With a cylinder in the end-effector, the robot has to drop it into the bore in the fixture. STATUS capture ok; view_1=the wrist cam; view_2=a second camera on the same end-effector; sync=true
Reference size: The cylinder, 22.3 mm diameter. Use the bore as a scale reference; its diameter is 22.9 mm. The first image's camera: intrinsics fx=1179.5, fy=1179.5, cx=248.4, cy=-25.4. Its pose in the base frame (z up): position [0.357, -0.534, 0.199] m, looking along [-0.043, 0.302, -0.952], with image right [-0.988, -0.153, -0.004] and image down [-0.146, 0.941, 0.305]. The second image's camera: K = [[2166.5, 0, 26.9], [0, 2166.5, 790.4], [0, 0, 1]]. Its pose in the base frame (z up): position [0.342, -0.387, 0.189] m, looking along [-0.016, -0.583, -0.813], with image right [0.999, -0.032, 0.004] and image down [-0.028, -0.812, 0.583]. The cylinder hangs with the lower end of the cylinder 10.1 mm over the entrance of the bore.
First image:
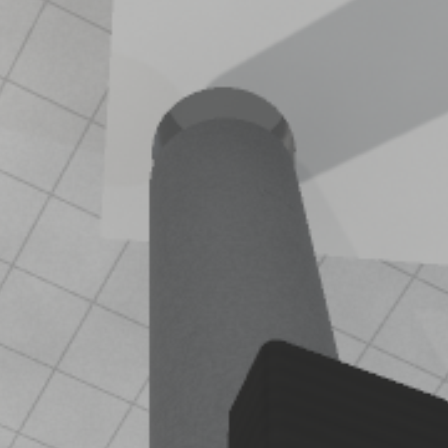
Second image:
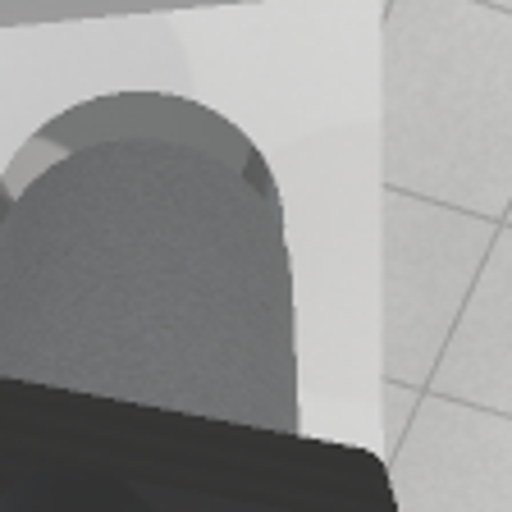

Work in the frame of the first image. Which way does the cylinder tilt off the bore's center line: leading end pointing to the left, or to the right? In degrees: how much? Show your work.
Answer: Leading end at (223, 184)
30 mm back along its center line: (236, 303)
If it were straight, that would be at (217, 295)
The difference has a component of 19.7 px to the right
At about 7.85 px/mm, that's 19.7 / 7.85 = 2.5 mm
Its tail end leans asin(2.5 / 30) = 5° that way, so its leading end points to the left
Answer: Left, 5 degrees
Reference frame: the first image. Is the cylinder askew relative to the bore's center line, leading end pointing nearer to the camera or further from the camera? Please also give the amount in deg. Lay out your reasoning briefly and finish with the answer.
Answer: If it were straight, the cylinder would be seen about 28° from end-on
It's seen about 30° from end-on
Its tail end leans 30 - 28 = 2° further from the camera, so its leading end points nearer to the camera
Answer: Nearer, 2 degrees
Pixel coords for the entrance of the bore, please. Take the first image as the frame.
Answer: (223, 153)
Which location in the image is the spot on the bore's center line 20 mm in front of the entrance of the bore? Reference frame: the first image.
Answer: (220, 216)
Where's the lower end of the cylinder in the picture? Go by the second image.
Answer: (139, 290)
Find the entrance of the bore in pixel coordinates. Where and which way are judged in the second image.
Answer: (135, 239)
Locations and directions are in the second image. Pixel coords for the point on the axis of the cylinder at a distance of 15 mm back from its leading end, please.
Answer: (130, 372)
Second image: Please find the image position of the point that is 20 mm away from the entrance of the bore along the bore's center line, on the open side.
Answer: (148, 347)
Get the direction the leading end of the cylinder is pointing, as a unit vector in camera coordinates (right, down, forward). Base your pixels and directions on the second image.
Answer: [0.08, -0.56, 0.82]
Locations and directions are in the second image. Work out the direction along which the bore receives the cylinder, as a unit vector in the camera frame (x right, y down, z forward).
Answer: [0.00, -0.58, 0.81]
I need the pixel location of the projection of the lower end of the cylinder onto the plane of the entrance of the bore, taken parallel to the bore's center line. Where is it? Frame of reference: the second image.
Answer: (133, 238)
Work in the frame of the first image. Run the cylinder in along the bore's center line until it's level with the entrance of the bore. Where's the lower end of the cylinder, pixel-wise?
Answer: (224, 154)
